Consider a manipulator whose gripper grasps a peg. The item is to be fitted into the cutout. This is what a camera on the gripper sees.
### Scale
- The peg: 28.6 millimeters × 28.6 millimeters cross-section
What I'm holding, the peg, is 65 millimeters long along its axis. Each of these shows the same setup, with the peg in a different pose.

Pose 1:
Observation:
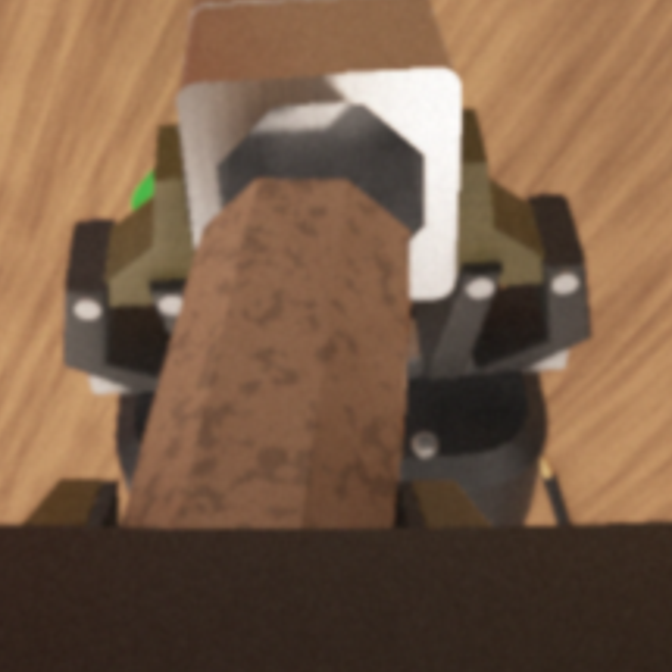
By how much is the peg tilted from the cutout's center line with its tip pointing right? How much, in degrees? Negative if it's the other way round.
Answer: 8
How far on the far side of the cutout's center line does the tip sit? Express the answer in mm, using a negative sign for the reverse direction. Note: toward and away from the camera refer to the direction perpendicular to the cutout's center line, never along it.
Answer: 2.8
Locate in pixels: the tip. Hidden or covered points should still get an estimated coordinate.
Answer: [309, 257]
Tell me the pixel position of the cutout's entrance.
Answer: [323, 197]
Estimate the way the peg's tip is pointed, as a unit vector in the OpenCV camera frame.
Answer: [0.14, -0.67, 0.73]

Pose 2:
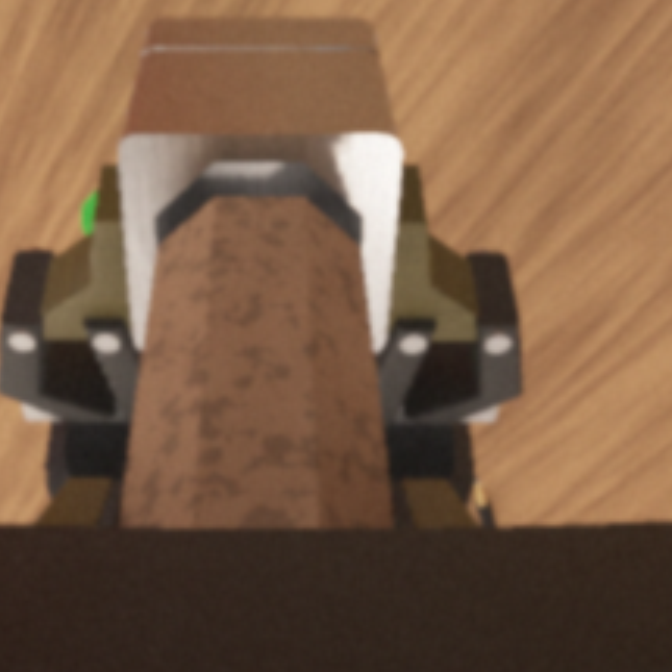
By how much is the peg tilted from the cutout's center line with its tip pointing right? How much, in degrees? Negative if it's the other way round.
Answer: 0
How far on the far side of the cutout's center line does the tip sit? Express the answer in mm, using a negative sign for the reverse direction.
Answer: 0.0
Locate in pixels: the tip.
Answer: [259, 277]
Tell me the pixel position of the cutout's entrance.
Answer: [259, 252]
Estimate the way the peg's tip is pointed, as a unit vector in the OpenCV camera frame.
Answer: [0.01, -0.60, 0.80]

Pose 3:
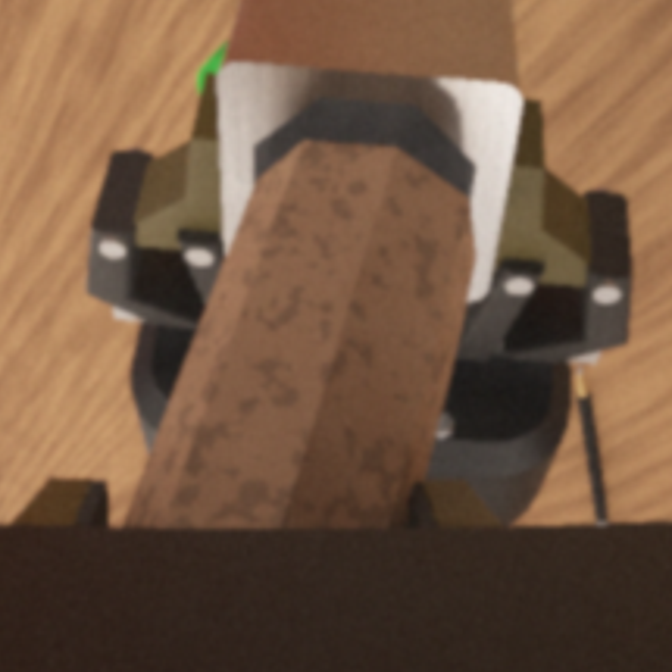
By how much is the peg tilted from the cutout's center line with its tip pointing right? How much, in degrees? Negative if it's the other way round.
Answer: 9
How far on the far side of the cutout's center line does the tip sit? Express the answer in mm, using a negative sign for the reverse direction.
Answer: -2.6
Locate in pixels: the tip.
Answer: [368, 213]
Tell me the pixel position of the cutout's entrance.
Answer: [362, 190]
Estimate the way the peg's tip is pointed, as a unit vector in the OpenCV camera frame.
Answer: [0.29, -0.80, 0.53]

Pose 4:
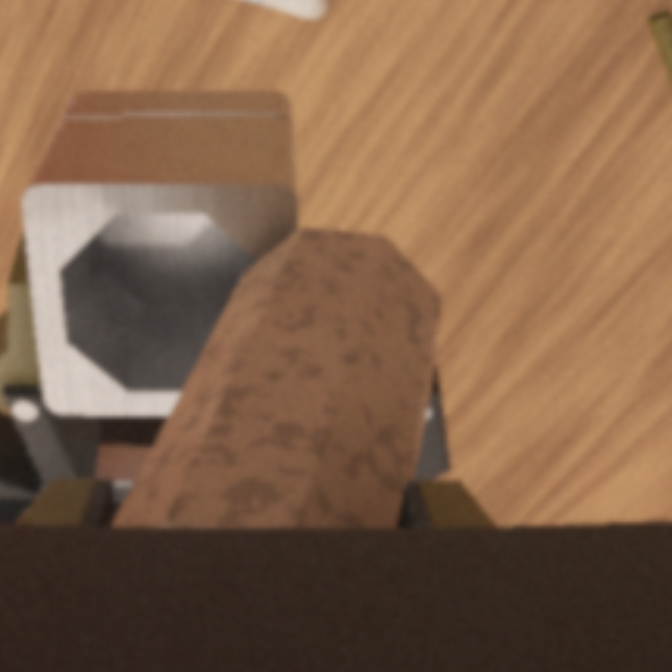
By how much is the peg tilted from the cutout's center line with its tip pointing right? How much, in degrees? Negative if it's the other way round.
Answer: 13
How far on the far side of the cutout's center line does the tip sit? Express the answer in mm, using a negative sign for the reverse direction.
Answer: -1.1
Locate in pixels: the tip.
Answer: [341, 315]
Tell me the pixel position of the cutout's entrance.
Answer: [163, 306]
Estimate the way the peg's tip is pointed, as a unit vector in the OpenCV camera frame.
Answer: [0.24, -0.48, 0.85]

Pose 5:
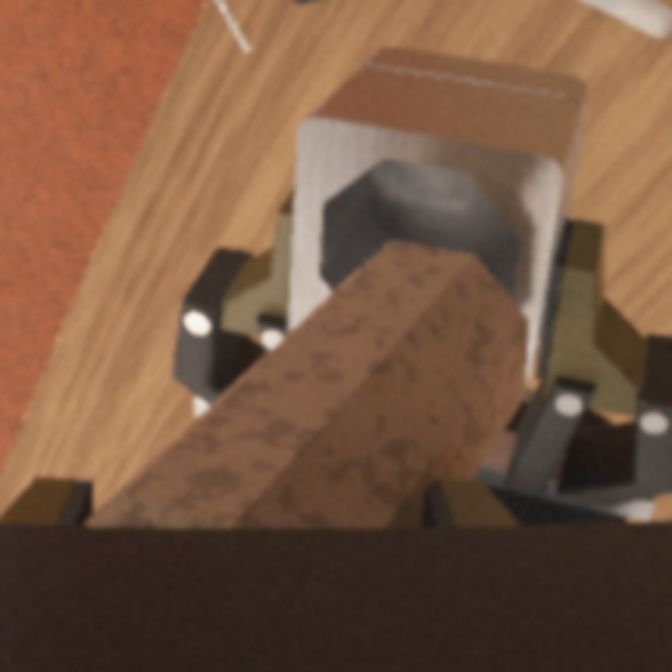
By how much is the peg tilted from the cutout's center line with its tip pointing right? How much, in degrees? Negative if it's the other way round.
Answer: 8
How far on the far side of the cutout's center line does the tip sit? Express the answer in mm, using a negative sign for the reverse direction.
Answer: 3.3
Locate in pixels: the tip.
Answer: [435, 335]
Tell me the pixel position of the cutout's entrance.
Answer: [416, 258]
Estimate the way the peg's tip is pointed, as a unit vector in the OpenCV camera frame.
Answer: [0.50, -0.42, 0.76]

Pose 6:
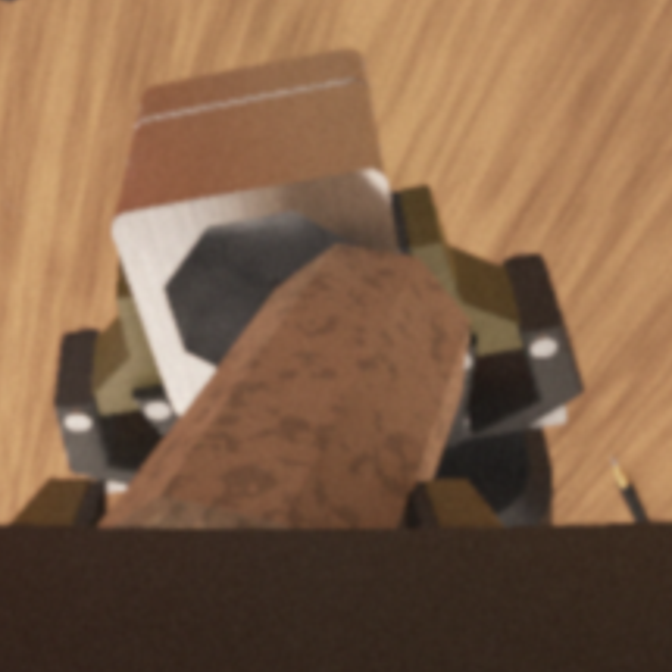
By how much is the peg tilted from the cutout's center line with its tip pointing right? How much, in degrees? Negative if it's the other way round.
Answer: 17
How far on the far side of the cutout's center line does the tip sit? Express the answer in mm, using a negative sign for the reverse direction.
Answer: 3.3
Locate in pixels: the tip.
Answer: [371, 337]
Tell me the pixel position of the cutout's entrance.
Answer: [272, 303]
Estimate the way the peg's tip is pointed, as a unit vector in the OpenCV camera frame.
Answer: [0.32, -0.41, 0.85]
